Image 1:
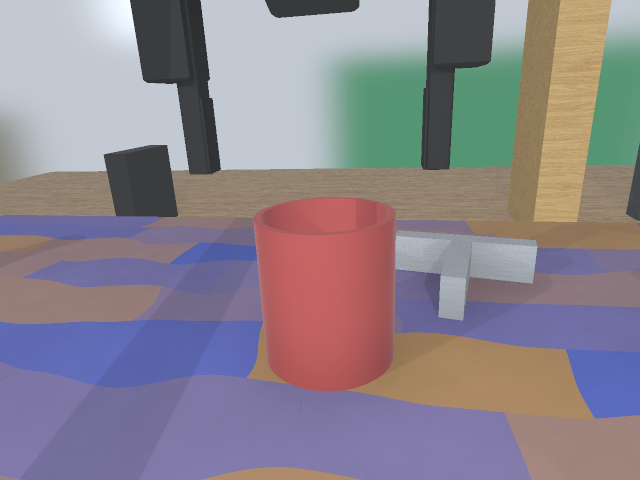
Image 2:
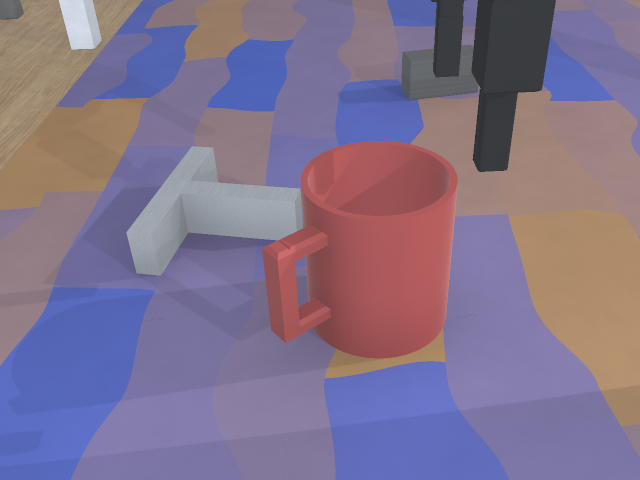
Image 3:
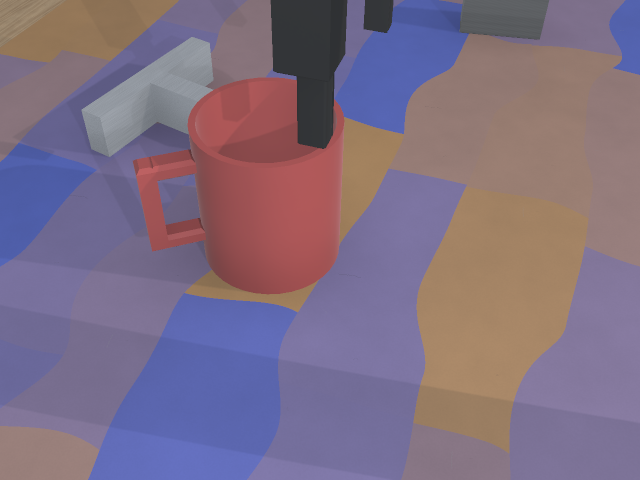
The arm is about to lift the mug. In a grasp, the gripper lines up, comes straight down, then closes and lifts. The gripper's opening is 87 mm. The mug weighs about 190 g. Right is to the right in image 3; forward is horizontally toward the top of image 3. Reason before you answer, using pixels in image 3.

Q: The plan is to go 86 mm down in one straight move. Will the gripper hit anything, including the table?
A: Path of the gripper's tip: [349, 77] to [343, 220]
Height above the table: 113 mm to 27 mm
Nothing is in the way.
Answer: No.
